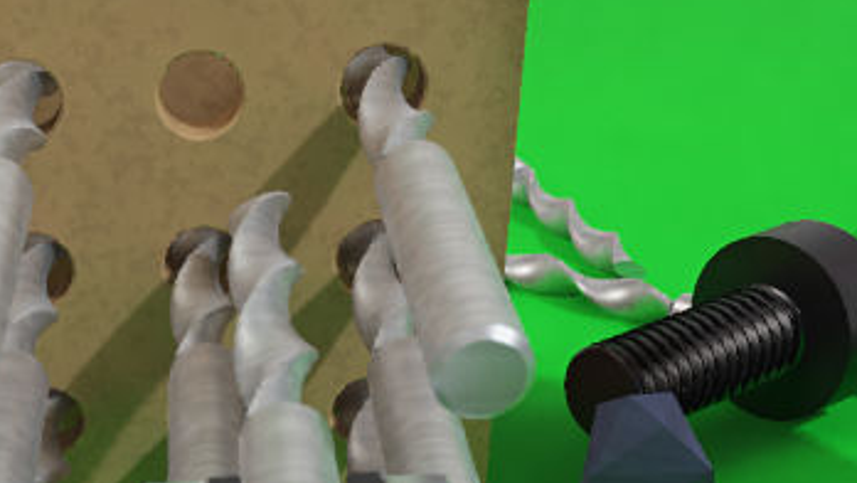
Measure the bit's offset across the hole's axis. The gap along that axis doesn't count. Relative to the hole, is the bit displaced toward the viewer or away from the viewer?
Away from the viewer
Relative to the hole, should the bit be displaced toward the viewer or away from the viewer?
Toward the viewer
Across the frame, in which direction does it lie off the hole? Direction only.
right
